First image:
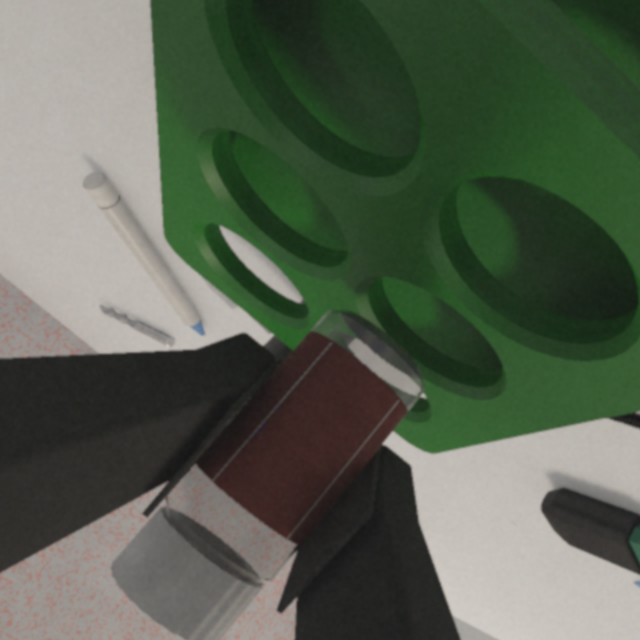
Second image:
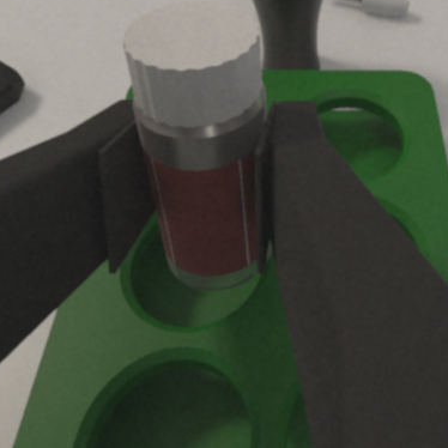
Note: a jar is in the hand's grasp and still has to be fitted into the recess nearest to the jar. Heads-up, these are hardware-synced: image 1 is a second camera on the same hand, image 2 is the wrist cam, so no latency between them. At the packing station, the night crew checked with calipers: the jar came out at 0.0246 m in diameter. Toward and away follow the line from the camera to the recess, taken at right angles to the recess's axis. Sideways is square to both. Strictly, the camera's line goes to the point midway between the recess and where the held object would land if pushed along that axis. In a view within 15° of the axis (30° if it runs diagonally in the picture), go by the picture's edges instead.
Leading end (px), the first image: [381, 345]
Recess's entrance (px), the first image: [428, 342]
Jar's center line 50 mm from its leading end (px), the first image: [207, 553]
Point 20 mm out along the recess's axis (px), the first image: [372, 416]
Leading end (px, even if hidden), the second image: [221, 250]
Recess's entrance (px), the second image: [196, 257]
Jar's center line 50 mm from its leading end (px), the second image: [198, 81]
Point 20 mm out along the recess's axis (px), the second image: [183, 214]
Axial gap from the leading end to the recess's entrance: 8.2 mm
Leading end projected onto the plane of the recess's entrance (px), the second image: [225, 266]
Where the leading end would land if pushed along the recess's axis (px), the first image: [404, 315]
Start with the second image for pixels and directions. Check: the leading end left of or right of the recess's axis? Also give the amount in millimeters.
Right, 6.0 mm
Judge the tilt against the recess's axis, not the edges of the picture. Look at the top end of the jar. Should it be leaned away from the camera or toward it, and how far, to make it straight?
Toward the camera, 8.2 degrees
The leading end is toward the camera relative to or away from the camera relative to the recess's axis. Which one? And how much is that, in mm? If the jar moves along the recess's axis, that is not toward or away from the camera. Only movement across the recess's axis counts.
Toward, 5.1 mm
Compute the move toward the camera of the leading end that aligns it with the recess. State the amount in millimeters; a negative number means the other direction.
-5.1
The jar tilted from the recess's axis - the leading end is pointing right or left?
Left
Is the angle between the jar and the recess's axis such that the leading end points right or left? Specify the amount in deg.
Left, 4.4°
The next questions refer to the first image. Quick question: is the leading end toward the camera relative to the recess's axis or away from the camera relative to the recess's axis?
Toward
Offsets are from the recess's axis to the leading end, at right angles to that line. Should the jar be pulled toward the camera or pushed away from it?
pushed
